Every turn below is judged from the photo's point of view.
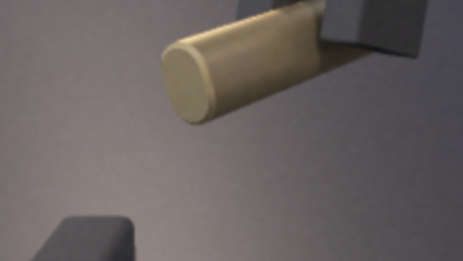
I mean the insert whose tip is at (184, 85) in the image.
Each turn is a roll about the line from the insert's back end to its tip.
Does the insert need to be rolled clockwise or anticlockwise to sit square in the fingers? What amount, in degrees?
Clockwise, 17 deg
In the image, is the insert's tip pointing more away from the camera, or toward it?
Toward
